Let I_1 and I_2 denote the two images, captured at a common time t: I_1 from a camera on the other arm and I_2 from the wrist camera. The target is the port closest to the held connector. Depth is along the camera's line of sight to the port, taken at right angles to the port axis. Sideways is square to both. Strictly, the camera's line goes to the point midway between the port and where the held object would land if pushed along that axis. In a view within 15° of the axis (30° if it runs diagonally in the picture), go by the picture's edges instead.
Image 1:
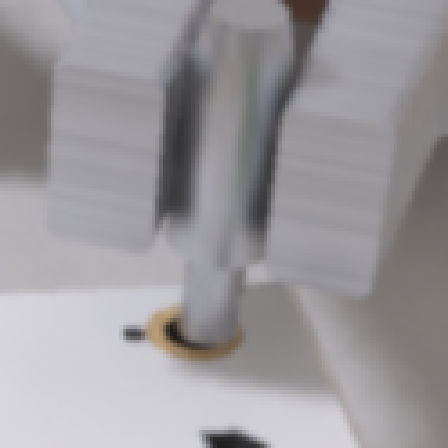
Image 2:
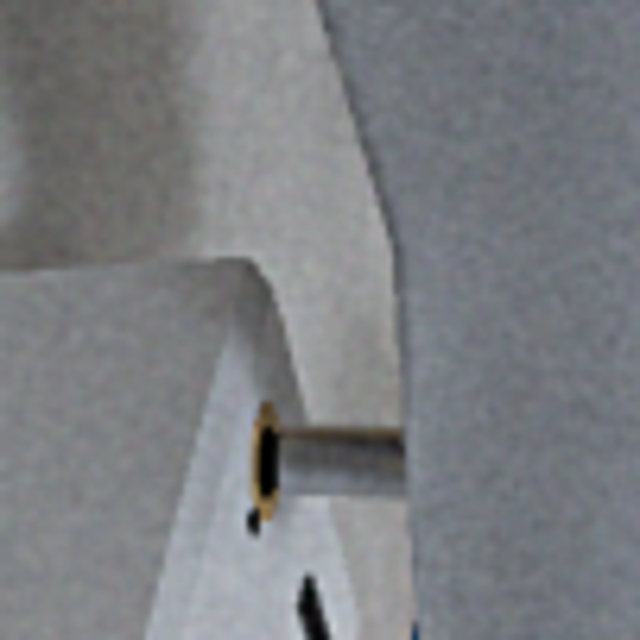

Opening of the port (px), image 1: (194, 332)
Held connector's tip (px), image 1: (206, 333)
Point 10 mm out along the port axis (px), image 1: (203, 240)
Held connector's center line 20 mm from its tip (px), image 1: (231, 150)
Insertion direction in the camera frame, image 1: [-0.12, 0.79, 0.60]
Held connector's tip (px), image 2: (274, 458)
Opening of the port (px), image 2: (266, 462)
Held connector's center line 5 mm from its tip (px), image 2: (344, 460)
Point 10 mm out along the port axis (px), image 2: (406, 462)
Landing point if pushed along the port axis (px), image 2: (270, 458)
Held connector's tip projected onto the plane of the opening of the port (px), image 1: (206, 336)
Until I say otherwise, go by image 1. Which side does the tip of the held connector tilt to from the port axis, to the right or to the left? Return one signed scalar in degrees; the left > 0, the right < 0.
+1
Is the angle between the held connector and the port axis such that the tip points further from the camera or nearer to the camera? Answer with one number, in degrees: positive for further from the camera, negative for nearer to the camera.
+3
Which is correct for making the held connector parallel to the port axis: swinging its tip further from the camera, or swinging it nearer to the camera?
Nearer
